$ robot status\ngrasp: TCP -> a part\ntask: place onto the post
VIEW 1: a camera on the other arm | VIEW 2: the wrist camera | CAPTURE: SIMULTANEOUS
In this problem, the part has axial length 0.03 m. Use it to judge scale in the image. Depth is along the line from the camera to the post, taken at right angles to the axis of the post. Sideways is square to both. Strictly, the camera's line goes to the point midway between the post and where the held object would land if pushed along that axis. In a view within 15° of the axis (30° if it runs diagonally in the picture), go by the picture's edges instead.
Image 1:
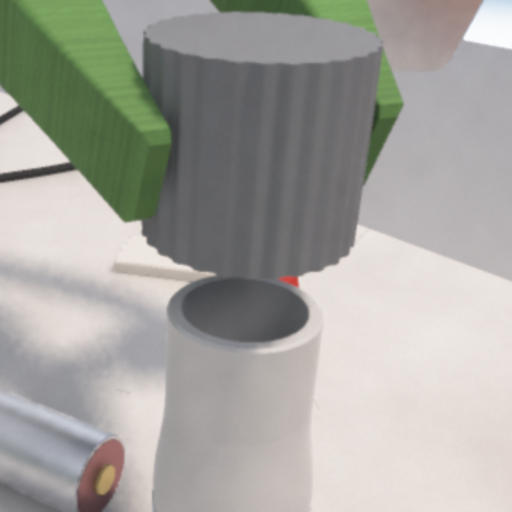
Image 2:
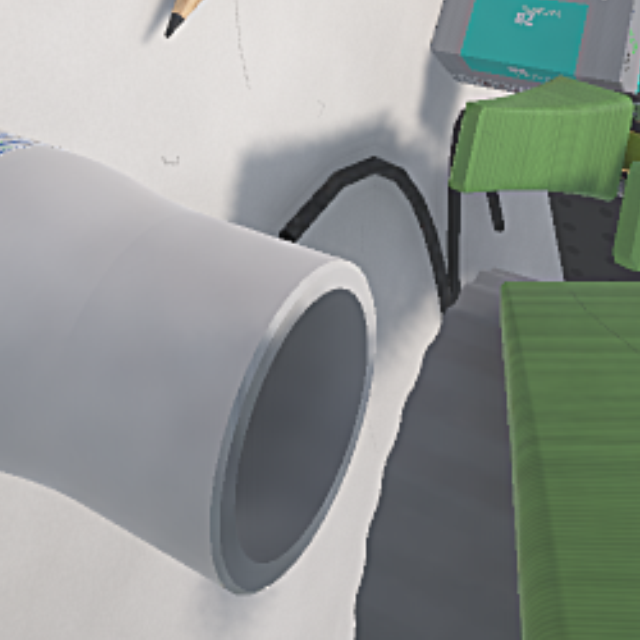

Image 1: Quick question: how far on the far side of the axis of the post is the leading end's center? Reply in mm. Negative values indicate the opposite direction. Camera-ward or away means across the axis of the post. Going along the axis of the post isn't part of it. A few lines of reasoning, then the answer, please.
Image 1: leading end at (247, 229), post at (244, 308)
Image 2: leading end at (452, 491), post at (309, 417)
Let g be the gap along the axis, d the offset away from image 1's camera, and s the offset to the right in image 1
s ≈ -0.6 mm
In image 1 it looks 12.3 mm out along the axis: 0.87 g + 0.49 d = 12.3
In image 2 it looks 12.5 mm out along the axis: 0.91 g - 0.39 d - 0.17 s = 12.5
Solving: g = 13.8 mm, d = 0.5 mm
Final answer: 0.5
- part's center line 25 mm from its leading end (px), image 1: (259, 68)
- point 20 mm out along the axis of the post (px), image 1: (253, 194)
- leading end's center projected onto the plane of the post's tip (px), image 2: (306, 425)
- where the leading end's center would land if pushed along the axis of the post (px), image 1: (241, 307)
